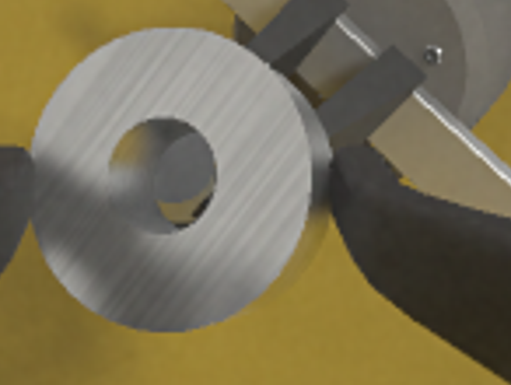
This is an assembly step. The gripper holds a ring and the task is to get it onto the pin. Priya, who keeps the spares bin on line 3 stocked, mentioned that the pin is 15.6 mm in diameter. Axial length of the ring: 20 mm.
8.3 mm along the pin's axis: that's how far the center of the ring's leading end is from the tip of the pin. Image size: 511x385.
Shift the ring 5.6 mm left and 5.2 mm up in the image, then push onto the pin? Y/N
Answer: No. Tilt the ring's back end 17° right and 4° up in the image, pivoting on its leading end. Then make that move, and slide it straight on.
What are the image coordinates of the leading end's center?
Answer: [202, 182]
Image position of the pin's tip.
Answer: [173, 161]
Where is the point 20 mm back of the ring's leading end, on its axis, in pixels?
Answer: [161, 175]
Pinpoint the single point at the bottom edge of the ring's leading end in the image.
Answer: [206, 320]
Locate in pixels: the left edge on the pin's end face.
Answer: [131, 161]
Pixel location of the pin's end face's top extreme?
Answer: [173, 121]
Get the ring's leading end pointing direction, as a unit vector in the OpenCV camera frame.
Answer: [0.34, 0.17, 0.93]
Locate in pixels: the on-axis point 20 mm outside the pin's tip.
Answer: [166, 140]
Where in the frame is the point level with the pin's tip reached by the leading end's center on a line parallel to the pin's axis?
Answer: [203, 189]
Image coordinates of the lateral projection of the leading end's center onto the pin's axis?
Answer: [170, 153]
